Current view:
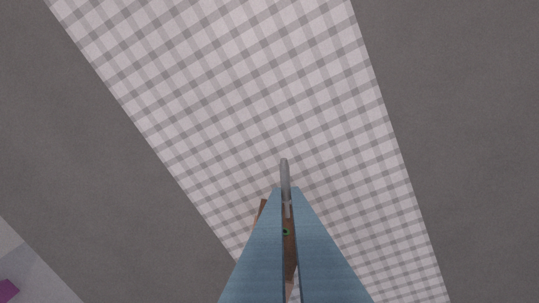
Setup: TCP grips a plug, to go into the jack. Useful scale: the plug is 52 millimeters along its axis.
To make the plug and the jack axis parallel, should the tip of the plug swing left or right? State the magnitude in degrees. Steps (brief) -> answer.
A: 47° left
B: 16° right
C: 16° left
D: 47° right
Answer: Tip at [287, 217]
50 mm back along its center line: [283, 161]
If it were straight, that would be at [303, 162]
The difference has a component of 19.4 px left
At about 1.37 px/mm, that's 19.4 / 1.37 = 14.2 mm
Its rear end leans asin(14.2 / 50) = 16° that way, so its tip points right
Answer: C
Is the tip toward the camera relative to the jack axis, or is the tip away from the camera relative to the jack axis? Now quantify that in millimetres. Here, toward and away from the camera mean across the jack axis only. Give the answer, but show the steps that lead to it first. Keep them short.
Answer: Tip at [287, 217], jack at [284, 231]
Gap along the axis ≈ 12.6 mm
Pushed straight in, it lands at [284, 229]
Its miss has a component of 1.5 px away from the camera
Scale that way ≈ 0.79 px/mm
Offset = 1.5 / 0.79 = 1.9 mm
Answer: Away, 1.9 mm
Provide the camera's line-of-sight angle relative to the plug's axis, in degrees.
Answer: 52°
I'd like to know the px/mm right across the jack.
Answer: 1.2
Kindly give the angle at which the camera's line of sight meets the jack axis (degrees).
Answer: 51°
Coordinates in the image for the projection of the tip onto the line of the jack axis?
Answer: [288, 219]
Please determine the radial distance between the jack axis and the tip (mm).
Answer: 2.1 mm
